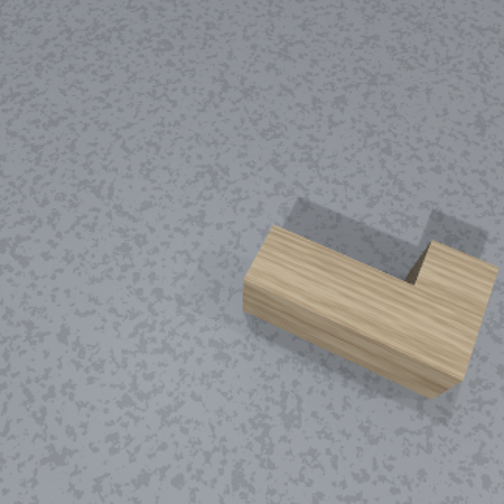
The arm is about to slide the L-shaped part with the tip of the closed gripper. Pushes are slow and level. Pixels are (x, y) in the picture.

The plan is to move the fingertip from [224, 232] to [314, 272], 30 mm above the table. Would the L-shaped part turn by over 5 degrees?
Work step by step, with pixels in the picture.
In the picture, it goes mostly right.
The center of mass is at [371, 308]. Projected to the push's height, it's at [379, 297].
The push's line passes through the center of mass.
Pushing right, through the center of mass, slides it with almost no turn.
Answer: No
